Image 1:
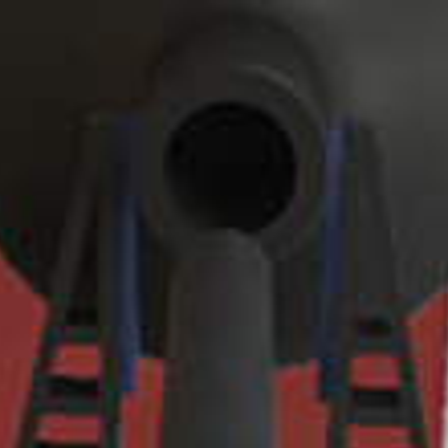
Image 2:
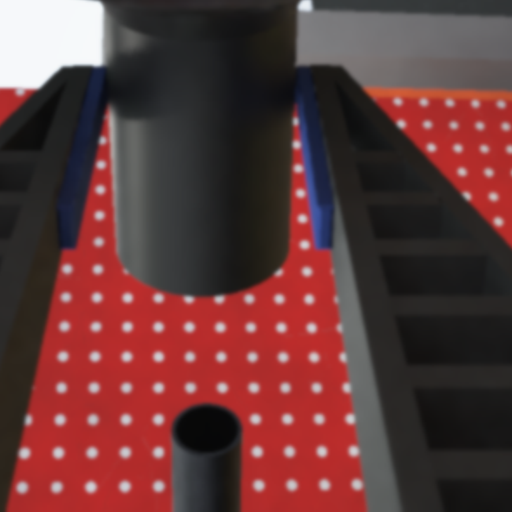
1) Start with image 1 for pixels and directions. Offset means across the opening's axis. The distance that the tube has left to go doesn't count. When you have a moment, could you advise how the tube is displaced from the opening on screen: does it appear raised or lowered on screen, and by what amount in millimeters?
Lowered, 4.2 mm
